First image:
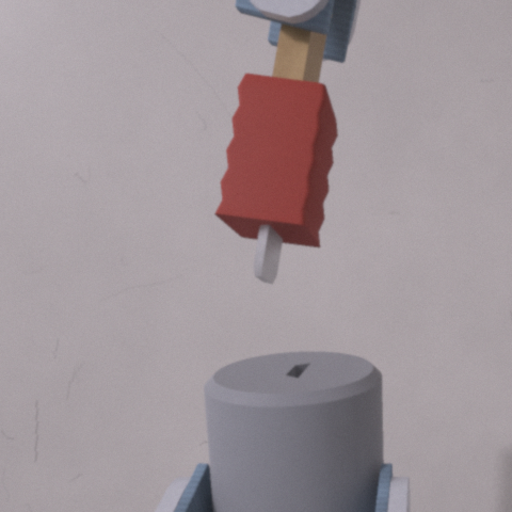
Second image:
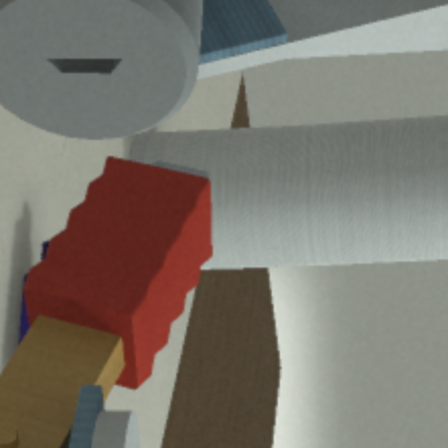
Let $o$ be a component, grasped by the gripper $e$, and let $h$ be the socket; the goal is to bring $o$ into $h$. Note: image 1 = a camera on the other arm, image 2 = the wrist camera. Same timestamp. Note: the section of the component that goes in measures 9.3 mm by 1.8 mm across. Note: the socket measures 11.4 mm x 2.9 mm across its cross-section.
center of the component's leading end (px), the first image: (263, 279)
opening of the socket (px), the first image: (297, 370)
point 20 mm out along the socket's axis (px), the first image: (293, 271)
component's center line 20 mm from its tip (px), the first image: (282, 166)
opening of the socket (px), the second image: (85, 66)
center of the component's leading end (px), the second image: (182, 169)
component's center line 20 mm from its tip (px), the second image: (124, 267)
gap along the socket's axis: 20.2 mm
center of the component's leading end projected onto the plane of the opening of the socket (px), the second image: (190, 72)
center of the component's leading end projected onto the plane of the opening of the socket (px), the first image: (269, 394)
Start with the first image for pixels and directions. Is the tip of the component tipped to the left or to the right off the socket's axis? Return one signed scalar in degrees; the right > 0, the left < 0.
-12
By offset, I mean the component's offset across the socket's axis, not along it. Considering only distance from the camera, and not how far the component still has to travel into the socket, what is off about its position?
It is too close to the camera
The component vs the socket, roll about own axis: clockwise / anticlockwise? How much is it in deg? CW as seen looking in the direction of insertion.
1 deg anticlockwise
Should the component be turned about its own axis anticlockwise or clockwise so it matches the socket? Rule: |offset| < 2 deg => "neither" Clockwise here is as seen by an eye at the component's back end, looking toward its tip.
neither
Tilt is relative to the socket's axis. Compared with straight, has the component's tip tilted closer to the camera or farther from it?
Closer to the camera.
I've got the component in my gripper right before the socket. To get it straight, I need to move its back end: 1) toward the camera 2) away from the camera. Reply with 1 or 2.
1
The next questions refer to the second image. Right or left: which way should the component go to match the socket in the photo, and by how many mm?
Left, 15.7 mm
